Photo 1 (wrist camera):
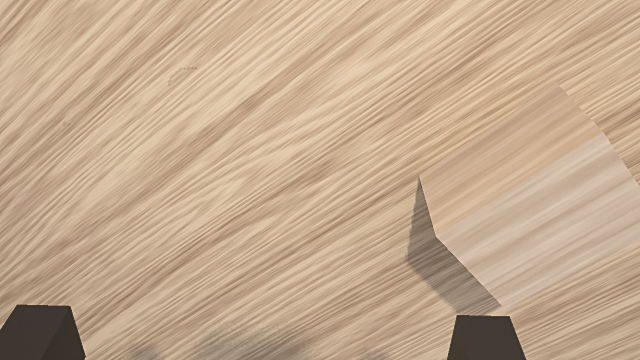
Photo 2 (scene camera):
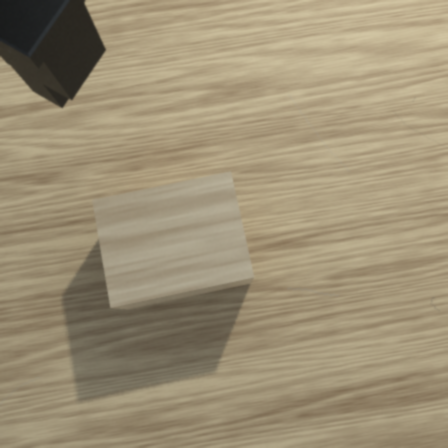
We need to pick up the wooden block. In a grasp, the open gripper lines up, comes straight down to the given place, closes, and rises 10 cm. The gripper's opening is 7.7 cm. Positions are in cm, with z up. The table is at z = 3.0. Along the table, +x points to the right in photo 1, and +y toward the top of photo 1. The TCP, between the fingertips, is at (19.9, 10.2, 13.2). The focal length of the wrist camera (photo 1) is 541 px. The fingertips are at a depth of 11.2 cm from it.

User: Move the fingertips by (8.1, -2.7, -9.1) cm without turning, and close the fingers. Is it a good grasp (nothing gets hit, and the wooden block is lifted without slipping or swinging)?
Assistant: No
